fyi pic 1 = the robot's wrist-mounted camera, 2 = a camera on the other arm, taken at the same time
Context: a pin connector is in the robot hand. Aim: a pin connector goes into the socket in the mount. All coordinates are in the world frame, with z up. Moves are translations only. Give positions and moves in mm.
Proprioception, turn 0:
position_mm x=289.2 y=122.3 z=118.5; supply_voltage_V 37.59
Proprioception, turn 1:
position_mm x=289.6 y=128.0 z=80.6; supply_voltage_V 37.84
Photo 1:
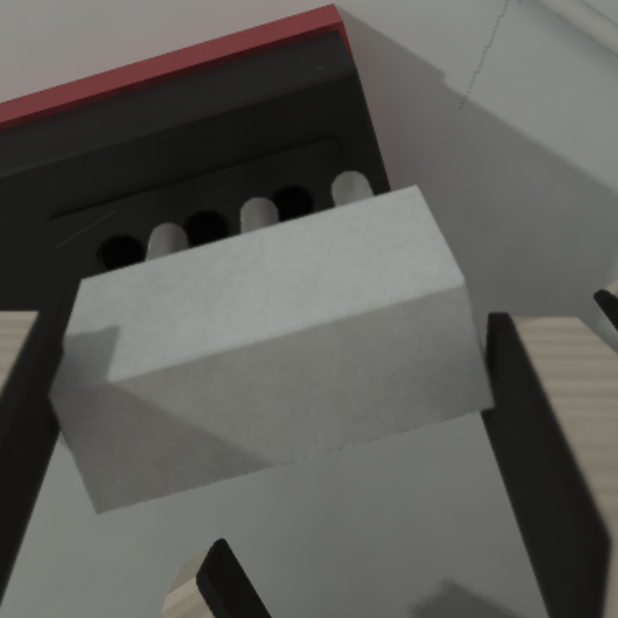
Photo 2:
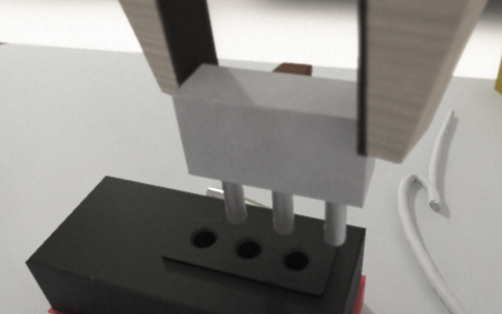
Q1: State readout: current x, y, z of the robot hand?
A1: x=289.6 y=128.0 z=80.6
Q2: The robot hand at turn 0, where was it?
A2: x=289.2 y=122.3 z=118.5
